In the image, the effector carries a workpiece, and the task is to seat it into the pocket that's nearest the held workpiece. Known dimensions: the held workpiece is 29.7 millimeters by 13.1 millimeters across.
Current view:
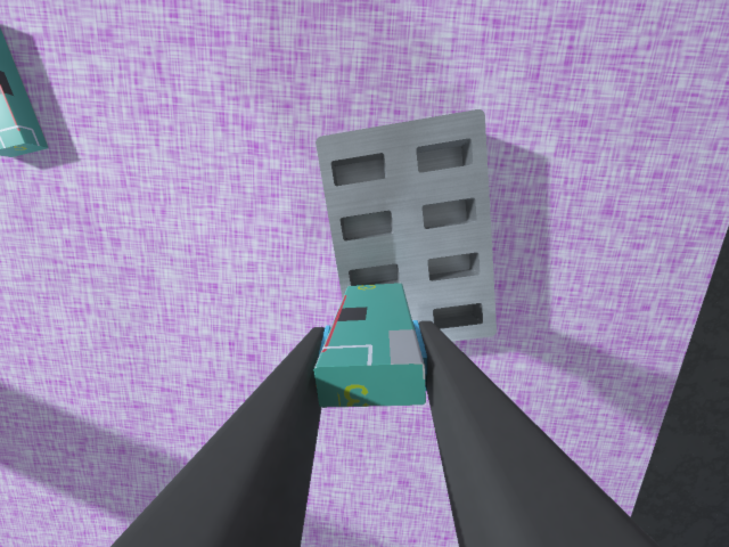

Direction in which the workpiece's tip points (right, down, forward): [0.06, -0.25, 0.97]
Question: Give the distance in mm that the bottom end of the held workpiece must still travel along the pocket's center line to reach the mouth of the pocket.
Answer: Hard to tell when looking along the axis: roughly 10 to 27 mm. A look from the side would settle it.
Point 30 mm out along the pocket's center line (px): (374, 290)
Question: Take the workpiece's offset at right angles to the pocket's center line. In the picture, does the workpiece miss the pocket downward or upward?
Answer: It misses downward in the picture.
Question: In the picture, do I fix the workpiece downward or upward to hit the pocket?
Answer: Fix it upward in the picture.
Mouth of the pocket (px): (374, 277)
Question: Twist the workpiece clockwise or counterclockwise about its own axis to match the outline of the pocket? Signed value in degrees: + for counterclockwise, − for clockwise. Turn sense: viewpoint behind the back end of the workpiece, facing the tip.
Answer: 3.9
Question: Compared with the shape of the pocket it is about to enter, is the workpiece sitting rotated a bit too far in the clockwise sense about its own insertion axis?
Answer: Yes
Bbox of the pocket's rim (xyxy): [348, 263, 400, 292]
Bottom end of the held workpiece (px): (375, 296)
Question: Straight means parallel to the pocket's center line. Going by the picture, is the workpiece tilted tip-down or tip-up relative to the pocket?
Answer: tip-up
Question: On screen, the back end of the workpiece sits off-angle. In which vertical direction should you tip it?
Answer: Up
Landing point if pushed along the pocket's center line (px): (375, 285)
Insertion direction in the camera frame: [0.03, -0.20, 0.98]
